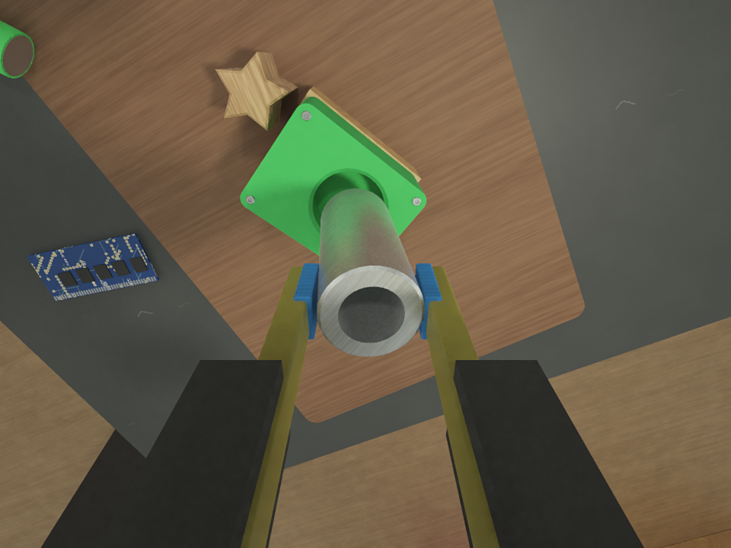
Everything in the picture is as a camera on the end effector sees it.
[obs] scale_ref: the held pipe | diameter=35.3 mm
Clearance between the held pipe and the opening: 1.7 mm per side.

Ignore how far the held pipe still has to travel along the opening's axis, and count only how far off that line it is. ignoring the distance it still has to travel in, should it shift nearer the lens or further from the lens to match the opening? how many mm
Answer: nearer the lens, 3.4 mm
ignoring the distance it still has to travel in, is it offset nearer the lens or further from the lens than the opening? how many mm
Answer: further from the lens, 3.4 mm
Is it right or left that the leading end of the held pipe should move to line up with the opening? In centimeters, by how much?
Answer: left, 0.33 cm
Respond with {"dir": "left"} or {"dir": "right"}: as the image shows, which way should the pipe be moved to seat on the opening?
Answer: {"dir": "left"}
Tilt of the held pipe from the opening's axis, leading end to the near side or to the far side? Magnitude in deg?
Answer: 0°
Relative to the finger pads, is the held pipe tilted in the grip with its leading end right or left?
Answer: left
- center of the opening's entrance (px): [348, 208]
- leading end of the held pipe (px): [355, 222]
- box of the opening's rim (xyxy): [312, 172, 384, 242]
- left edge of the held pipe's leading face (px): [320, 223]
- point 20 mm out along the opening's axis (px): [348, 221]
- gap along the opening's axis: 1.22 cm
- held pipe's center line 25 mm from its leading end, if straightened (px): [356, 241]
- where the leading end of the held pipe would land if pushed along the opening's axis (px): [355, 214]
